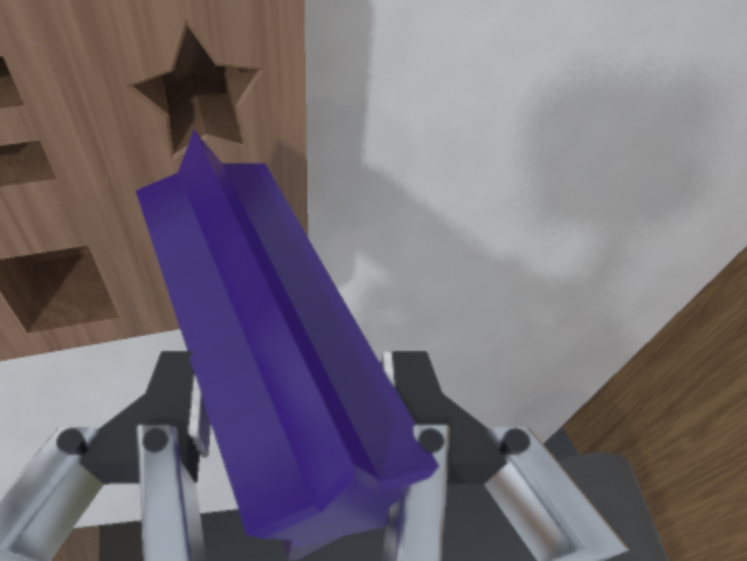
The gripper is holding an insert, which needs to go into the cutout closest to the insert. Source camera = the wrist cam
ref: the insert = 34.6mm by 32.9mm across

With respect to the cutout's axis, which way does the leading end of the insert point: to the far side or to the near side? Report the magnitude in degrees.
2° to the near side

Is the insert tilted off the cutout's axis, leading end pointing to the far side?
No
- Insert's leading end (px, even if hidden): (203, 192)
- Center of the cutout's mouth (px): (200, 100)
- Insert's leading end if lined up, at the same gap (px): (216, 169)

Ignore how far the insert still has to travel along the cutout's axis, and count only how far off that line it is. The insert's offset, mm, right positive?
-5 mm

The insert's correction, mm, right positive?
5 mm
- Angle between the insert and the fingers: 22°
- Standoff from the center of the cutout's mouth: 37 mm

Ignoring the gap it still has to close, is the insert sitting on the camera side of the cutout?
No

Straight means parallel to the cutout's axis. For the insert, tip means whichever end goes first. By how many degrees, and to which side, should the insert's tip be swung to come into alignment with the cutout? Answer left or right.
8 degrees, right

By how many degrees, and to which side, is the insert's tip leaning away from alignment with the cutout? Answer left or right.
8 degrees, left
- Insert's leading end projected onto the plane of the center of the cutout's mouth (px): (190, 123)
